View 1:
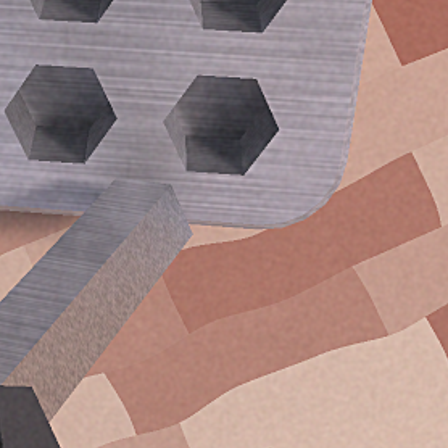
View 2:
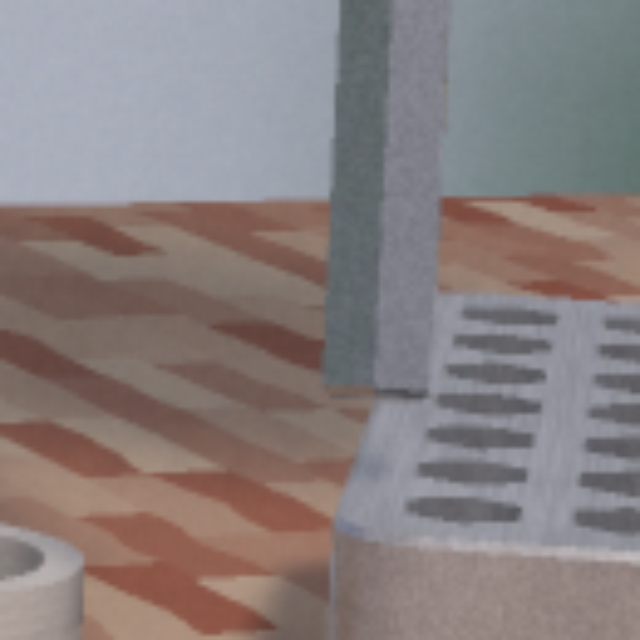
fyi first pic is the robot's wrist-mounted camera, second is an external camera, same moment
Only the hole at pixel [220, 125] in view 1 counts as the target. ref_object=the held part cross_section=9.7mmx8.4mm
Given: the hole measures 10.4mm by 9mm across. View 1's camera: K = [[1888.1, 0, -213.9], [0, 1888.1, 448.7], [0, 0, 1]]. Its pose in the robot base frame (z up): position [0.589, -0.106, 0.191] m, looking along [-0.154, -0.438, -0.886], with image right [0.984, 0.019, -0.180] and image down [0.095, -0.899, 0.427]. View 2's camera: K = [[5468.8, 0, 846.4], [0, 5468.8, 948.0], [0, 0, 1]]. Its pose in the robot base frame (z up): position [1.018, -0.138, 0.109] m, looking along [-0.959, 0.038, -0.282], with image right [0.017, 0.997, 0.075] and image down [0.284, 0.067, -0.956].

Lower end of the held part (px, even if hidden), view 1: [141, 223]
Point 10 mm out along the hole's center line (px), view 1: [223, 157]
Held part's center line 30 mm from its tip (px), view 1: [38, 344]
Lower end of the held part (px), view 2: [377, 398]
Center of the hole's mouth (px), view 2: [463, 509]
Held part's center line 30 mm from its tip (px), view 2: [394, 15]
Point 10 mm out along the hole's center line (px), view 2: [470, 383]
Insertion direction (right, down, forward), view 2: [-0.07, 0.96, 0.28]
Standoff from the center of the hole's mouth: 7 mm
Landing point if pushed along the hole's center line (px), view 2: [372, 486]
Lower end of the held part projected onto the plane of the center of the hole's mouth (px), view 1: [142, 199]

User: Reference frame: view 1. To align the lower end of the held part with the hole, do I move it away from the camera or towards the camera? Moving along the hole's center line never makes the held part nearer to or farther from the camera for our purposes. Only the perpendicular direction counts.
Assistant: Towards

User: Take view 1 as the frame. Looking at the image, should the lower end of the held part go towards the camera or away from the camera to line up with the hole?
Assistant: Towards

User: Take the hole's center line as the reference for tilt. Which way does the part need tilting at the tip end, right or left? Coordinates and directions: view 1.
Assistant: Left

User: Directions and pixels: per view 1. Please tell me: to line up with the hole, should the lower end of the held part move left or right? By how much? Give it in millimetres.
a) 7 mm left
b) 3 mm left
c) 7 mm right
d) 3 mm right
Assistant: c
